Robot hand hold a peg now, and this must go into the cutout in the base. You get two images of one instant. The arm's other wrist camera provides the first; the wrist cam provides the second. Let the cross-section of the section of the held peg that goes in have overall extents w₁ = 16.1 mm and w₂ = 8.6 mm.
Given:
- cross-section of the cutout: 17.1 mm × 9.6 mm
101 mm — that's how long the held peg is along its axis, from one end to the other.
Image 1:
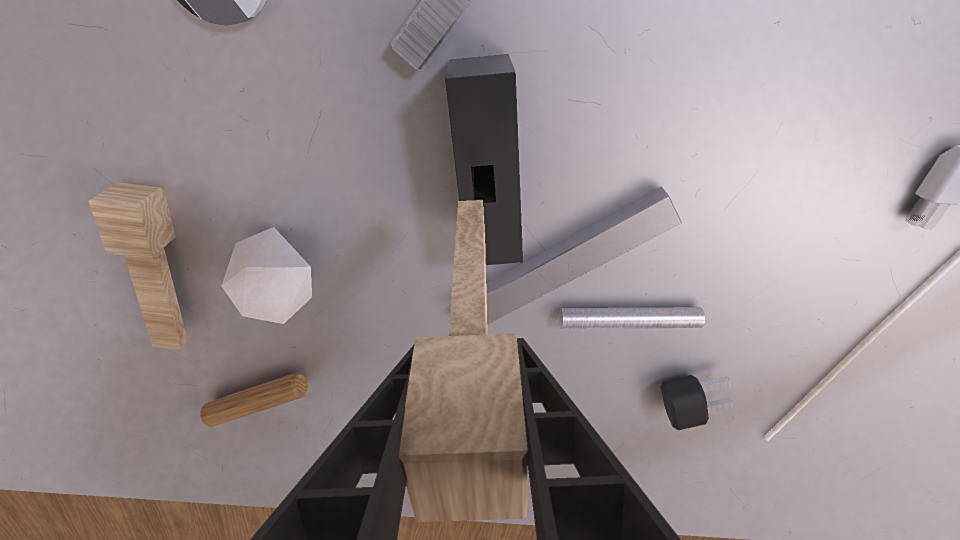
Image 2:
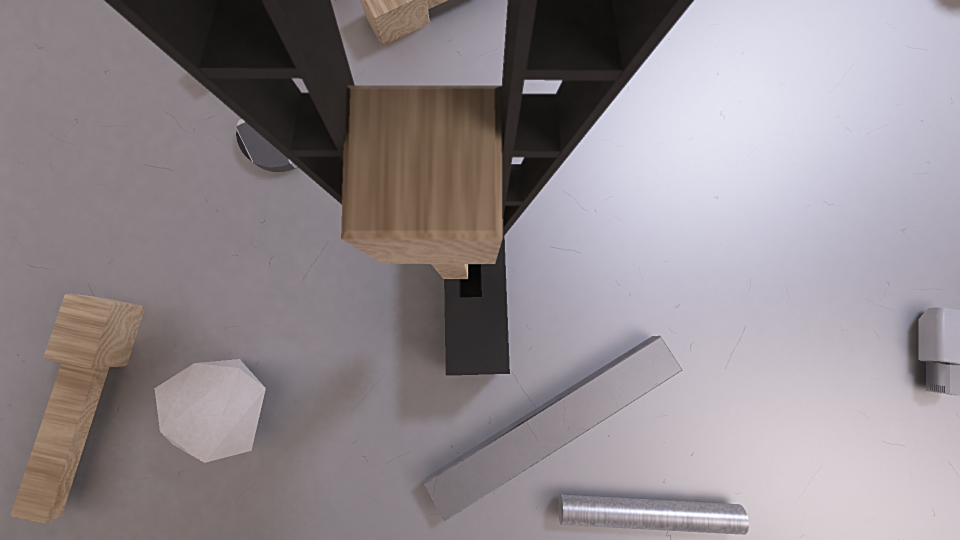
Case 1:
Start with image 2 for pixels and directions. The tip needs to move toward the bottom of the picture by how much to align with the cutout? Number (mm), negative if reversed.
2.2

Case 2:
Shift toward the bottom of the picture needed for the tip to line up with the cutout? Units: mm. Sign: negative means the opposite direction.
2.2

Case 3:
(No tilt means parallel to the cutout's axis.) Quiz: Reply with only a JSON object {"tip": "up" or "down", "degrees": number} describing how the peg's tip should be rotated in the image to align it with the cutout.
{"tip": "down", "degrees": 3}

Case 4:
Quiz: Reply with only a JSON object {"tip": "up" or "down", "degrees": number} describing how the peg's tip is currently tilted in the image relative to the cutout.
{"tip": "up", "degrees": 3}

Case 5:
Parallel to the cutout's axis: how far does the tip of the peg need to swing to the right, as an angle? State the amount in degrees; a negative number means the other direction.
-1

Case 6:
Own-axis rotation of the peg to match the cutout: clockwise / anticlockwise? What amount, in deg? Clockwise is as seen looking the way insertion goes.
2 degrees anticlockwise

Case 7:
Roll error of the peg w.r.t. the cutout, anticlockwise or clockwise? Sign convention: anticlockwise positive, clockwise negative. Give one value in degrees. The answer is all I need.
-2
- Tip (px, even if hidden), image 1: (472, 219)
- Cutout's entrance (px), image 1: (483, 184)
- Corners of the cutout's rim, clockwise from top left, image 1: (470, 166), (493, 164), (496, 202), (474, 203)
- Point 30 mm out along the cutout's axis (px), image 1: (485, 216)
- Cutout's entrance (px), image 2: (470, 277)
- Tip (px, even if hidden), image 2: (456, 256)
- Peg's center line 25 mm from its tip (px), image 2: (452, 245)
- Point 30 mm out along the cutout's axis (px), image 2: (469, 265)
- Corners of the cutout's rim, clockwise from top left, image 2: (458, 258), (480, 257), (481, 296), (459, 297)
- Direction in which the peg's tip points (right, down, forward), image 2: [0.00, 0.11, 0.99]
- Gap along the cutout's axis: 36.5 mm
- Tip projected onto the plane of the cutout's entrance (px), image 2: (459, 272)
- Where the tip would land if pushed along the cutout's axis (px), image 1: (472, 180)
